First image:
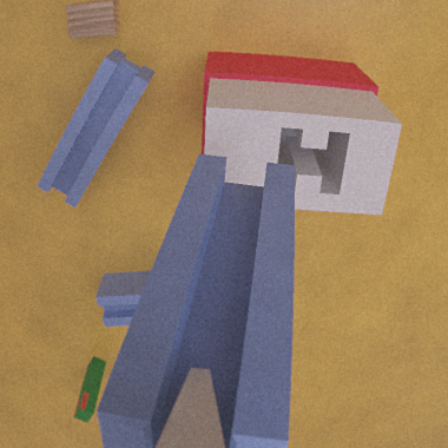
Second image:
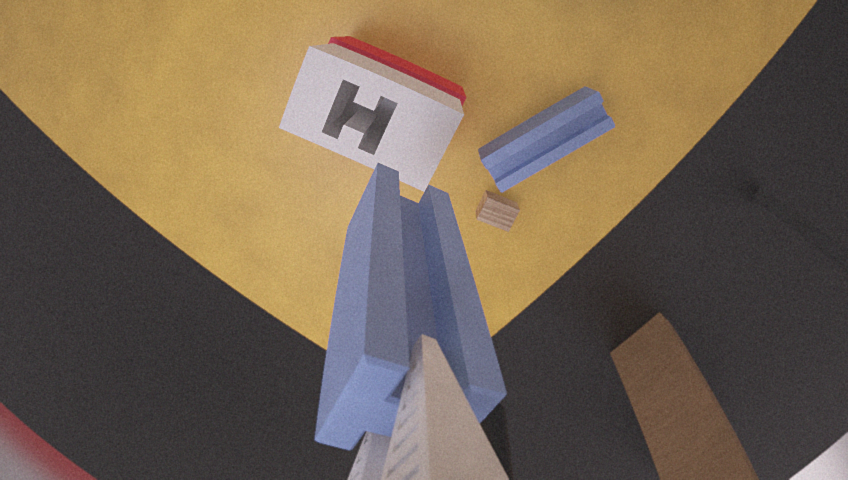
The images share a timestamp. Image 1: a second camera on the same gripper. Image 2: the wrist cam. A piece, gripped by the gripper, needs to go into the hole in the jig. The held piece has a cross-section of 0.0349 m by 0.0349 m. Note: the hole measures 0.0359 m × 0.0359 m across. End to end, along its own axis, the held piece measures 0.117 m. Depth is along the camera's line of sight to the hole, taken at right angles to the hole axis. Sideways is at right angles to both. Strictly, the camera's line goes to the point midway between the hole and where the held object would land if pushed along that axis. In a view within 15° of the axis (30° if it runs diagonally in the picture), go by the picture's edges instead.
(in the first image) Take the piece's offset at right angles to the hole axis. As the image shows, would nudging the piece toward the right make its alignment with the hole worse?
No

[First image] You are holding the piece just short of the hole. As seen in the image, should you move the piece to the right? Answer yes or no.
Yes

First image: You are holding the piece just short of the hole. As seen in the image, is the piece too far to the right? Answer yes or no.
No

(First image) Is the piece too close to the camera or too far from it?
Too close

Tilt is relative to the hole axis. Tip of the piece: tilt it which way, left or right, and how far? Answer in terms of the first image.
6° to the left

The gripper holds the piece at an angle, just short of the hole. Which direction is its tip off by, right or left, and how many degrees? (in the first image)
Right, 6 degrees

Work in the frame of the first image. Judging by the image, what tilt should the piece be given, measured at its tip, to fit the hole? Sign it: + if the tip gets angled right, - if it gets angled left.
-6°
